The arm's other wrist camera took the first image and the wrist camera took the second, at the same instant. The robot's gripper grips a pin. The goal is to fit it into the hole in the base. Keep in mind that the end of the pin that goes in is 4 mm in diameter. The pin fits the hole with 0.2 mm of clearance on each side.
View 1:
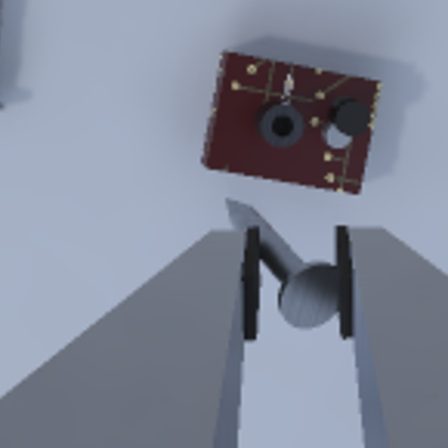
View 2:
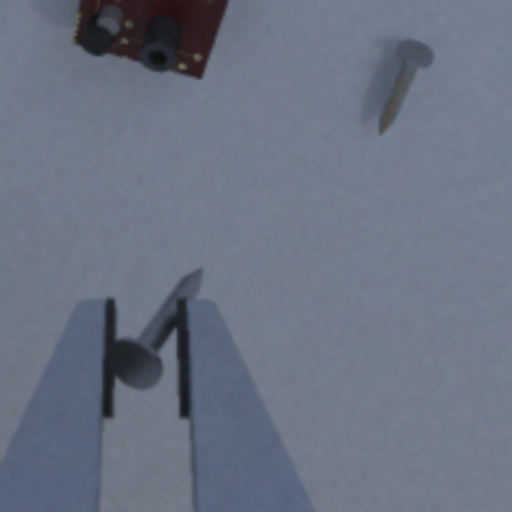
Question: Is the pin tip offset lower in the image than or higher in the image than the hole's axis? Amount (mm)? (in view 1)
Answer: 4.8 mm lower
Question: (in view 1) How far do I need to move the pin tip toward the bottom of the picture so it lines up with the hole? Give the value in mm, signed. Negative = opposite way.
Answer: -4.8
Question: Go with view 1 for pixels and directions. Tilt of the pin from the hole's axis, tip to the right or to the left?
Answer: left
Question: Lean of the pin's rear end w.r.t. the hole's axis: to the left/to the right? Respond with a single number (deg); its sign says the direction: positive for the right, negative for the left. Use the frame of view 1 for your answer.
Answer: 15
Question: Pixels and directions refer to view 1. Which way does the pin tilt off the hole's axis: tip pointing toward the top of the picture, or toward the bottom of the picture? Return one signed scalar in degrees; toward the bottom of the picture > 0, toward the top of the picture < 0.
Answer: -16
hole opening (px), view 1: (282, 126)
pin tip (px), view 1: (227, 200)
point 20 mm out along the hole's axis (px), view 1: (300, 136)
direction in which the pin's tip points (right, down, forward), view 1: [-0.42, -0.36, 0.83]
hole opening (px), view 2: (157, 58)
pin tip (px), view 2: (202, 268)
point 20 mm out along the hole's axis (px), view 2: (142, 118)
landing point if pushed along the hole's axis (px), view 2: (237, 51)
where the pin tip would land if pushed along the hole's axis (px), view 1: (192, 152)
